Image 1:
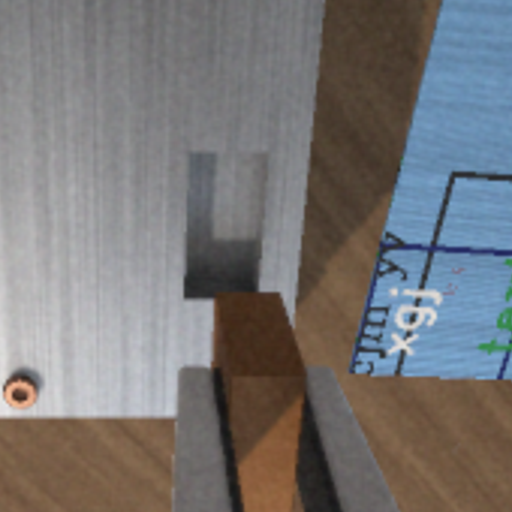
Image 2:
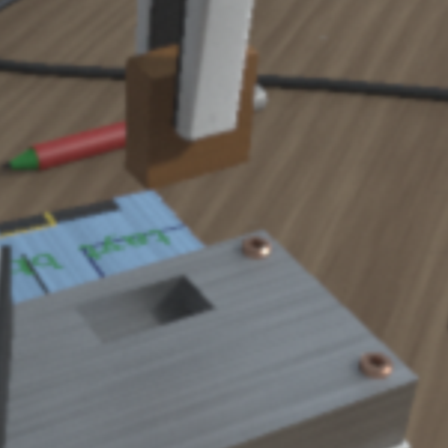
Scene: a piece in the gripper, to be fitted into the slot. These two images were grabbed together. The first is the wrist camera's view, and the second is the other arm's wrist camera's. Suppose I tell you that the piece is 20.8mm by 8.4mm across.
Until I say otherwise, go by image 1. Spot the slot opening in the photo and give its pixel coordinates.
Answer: (224, 228)

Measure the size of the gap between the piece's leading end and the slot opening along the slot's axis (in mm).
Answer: 30.1

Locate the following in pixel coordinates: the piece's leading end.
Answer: (242, 362)

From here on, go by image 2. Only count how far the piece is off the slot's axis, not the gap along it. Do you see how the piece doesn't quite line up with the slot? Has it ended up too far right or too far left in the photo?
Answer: It's ended up too far right.

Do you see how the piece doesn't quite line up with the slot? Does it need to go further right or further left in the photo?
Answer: It needs to go further left.

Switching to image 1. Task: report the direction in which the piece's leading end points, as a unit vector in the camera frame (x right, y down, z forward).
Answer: [0.01, -0.49, 0.87]

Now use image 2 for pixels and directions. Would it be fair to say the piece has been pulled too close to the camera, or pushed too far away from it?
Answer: pushed

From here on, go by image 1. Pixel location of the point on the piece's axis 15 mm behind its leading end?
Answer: (255, 420)

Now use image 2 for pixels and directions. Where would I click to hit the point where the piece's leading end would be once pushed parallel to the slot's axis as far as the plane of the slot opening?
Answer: (177, 297)

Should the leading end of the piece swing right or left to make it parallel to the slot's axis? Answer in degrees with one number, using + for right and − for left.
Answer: -1.1

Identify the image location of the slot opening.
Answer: (145, 308)

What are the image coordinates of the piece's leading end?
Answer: (186, 166)

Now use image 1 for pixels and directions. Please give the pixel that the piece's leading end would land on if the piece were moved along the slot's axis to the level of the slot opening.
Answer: (223, 270)

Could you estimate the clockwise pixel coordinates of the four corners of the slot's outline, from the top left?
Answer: (188, 151), (269, 151), (258, 299), (183, 299)

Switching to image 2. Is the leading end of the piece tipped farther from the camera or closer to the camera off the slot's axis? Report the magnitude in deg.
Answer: 0.9° farther

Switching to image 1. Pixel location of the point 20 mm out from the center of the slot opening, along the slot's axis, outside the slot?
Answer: (237, 282)

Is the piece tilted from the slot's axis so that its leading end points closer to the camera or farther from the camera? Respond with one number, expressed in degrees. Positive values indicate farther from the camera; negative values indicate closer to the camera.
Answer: 1.4
